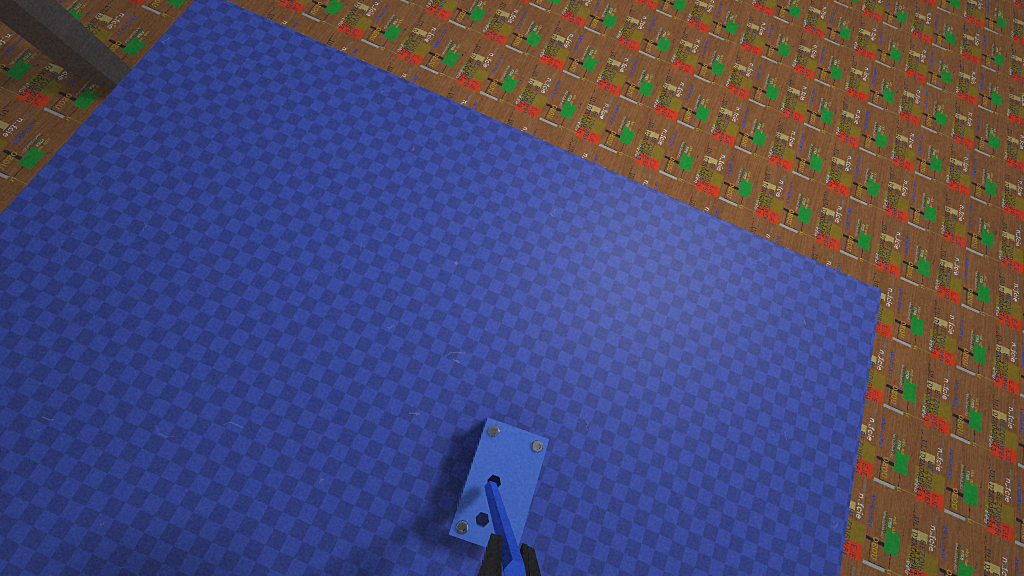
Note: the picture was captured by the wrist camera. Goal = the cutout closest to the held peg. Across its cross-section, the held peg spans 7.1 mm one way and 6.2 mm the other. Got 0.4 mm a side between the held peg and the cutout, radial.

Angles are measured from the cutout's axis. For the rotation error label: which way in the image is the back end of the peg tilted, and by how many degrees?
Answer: Right, 2°
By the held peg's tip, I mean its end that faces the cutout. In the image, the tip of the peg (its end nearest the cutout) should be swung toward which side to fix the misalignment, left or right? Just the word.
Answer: right
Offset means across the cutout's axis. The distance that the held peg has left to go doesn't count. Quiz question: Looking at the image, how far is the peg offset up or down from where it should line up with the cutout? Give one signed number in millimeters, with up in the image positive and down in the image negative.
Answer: +0.9 mm
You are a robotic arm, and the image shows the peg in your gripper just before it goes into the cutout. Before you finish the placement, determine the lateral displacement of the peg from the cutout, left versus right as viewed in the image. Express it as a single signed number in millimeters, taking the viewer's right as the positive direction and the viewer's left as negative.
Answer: -2.5 mm
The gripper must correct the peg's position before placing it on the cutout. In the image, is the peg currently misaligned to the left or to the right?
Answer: To the left
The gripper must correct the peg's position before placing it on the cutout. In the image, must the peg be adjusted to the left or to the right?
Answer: To the right
